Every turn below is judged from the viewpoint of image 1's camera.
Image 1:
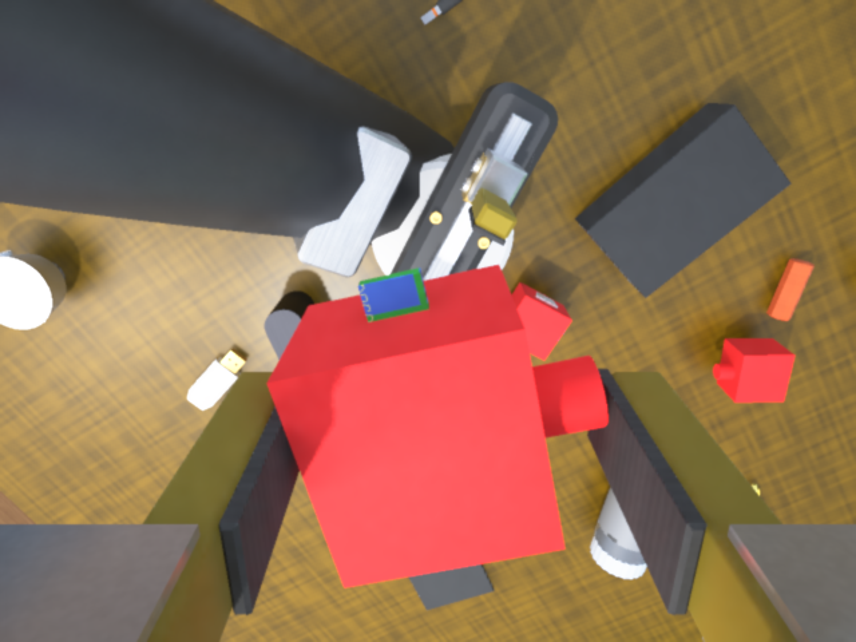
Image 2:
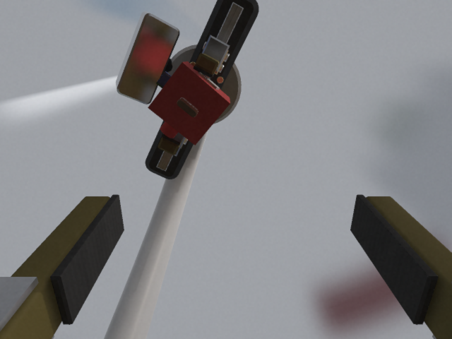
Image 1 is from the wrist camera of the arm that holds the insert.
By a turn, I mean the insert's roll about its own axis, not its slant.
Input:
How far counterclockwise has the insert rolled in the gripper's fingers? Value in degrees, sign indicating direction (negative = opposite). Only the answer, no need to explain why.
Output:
13
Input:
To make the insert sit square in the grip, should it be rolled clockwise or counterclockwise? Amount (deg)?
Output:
13 degrees clockwise
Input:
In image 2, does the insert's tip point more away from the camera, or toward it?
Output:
toward
